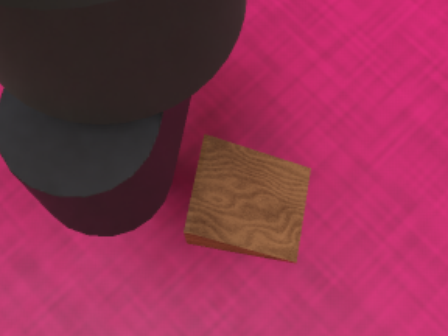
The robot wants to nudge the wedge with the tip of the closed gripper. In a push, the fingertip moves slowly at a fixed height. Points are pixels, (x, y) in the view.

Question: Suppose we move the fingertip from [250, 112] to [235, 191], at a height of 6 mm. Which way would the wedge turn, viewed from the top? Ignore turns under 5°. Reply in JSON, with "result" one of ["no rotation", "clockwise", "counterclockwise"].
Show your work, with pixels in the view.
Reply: In the view, it goes mostly down.
The center of mass is at [235, 198].
The push's line passes through the center of mass.
Pushing down, through the center of mass, slides it with almost no turn.
Answer: {"result": "no rotation"}
